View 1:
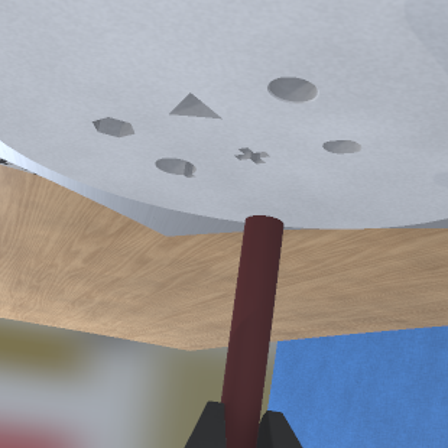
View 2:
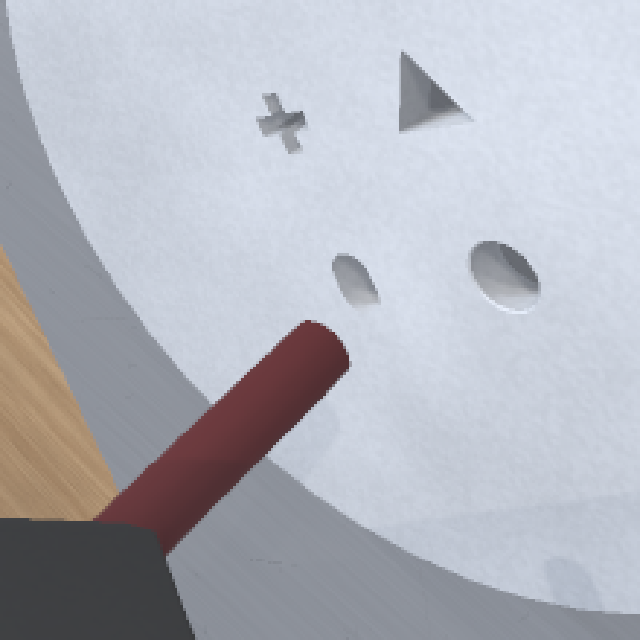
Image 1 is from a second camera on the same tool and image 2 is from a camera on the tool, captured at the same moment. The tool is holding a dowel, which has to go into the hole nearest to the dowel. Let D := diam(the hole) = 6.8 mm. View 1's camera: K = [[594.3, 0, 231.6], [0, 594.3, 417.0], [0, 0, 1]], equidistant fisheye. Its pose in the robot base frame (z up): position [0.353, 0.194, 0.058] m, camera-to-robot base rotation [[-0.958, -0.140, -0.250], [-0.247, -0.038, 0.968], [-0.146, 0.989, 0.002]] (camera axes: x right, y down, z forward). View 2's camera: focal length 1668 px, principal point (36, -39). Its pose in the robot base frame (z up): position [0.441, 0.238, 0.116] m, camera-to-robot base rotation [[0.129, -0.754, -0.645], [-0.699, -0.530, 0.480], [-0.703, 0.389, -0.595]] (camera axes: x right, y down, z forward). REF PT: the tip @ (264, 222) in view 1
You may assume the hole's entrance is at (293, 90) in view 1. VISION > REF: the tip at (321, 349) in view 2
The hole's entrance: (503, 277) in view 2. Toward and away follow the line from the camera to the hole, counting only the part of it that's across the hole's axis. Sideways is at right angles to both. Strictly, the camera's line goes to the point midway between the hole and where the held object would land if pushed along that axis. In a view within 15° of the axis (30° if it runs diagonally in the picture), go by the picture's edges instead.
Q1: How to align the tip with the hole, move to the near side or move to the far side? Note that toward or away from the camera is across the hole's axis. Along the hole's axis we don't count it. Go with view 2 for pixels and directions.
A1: near side

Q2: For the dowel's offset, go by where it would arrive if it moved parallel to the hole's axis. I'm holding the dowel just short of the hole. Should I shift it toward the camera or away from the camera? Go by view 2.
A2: I should shift it toward the camera.

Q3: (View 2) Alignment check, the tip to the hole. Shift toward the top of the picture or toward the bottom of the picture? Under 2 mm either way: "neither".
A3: down

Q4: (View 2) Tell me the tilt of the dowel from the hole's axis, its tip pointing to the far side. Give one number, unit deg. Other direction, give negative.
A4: 0

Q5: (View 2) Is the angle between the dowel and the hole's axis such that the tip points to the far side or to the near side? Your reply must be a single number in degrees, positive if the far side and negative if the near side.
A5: 0

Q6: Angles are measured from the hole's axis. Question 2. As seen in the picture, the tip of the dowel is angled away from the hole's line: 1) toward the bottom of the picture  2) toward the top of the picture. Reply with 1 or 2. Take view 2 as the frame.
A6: 2

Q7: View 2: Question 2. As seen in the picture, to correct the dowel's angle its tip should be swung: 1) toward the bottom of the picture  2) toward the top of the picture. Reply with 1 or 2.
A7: 1
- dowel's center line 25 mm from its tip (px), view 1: (241, 401)
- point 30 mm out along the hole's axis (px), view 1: (264, 295)
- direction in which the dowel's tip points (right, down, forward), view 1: [0.13, -0.99, 0.04]
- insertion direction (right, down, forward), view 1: [0.15, -0.99, 0.00]
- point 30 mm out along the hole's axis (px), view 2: (291, 476)
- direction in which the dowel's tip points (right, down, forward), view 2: [0.67, -0.42, 0.61]
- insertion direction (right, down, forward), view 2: [0.70, -0.39, 0.60]
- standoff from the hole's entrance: 18.5 mm
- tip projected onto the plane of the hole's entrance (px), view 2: (447, 238)
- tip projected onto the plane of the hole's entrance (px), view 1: (281, 108)

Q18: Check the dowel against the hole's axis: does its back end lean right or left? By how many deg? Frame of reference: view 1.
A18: right, 1°
